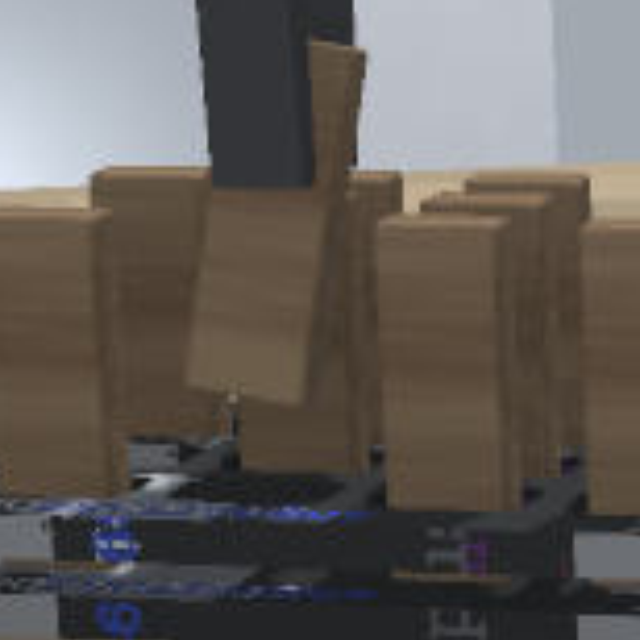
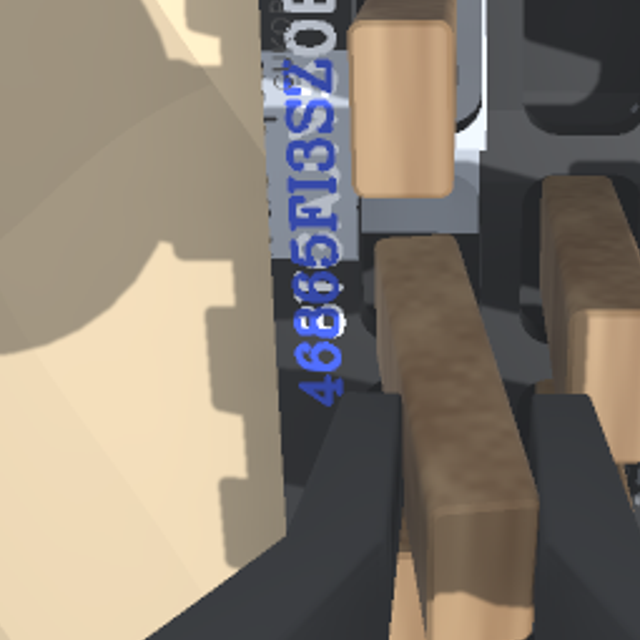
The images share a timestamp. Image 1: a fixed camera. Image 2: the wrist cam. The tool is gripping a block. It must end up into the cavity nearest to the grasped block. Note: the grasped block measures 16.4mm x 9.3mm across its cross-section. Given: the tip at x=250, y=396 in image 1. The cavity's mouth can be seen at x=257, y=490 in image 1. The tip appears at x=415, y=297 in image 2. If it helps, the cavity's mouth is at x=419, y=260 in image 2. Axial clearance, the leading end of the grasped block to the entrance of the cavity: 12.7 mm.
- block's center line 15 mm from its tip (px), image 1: x=266, y=283
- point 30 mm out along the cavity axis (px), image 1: x=243, y=265
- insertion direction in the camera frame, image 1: [0.01, 0.95, 0.30]
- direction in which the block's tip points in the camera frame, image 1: [-0.17, 0.97, 0.17]
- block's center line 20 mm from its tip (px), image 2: x=439, y=397
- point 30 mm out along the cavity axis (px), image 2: x=408, y=361
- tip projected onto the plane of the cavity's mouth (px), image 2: x=419, y=260
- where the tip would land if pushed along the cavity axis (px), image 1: x=256, y=490

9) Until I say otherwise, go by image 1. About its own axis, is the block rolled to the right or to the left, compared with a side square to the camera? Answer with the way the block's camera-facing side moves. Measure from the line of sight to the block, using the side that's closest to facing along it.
left

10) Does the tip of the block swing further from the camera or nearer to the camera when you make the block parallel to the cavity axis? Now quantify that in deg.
6 degrees further

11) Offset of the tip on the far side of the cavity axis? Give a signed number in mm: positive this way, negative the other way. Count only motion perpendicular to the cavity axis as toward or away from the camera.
0.0

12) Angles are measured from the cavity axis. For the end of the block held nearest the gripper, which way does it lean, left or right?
right
